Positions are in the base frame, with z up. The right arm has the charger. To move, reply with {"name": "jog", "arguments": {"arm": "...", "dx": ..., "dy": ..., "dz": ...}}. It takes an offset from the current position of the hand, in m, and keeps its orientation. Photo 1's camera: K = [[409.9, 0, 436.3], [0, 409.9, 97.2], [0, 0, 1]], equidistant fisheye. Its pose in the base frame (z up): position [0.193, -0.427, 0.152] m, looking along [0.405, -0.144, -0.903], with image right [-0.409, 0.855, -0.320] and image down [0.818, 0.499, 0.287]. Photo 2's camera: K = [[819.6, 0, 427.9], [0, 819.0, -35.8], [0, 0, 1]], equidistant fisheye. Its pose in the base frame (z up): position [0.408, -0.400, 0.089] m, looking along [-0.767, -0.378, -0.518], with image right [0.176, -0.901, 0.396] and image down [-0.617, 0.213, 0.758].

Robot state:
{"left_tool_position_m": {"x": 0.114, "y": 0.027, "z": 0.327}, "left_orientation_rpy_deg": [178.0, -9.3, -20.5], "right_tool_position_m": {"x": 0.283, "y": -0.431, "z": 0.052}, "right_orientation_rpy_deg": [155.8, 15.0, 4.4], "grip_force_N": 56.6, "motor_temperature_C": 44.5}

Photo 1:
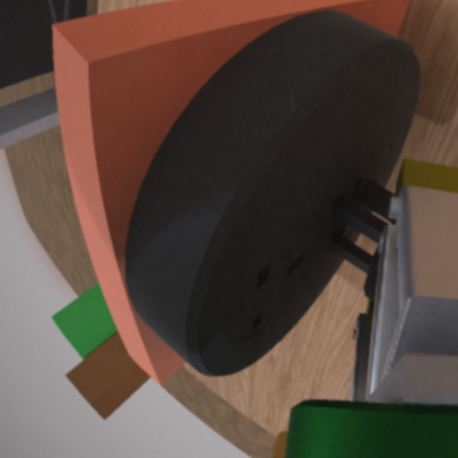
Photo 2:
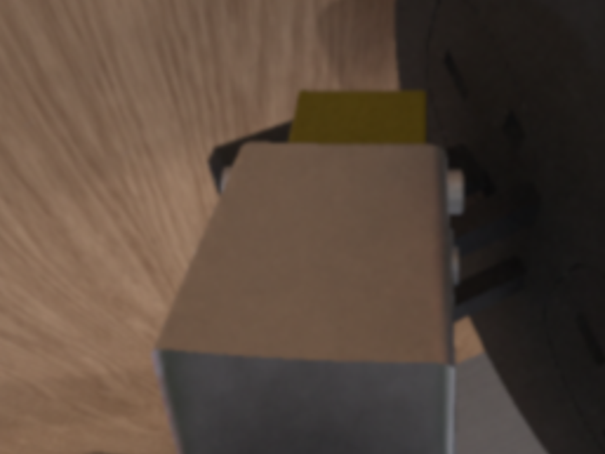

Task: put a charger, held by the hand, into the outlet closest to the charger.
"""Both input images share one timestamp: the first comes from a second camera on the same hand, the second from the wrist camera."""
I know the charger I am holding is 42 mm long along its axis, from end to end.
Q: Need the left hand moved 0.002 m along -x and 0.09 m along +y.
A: {"name": "jog", "arguments": {"arm": "left", "dx": -0.002, "dy": 0.090, "dz": 0.000}}
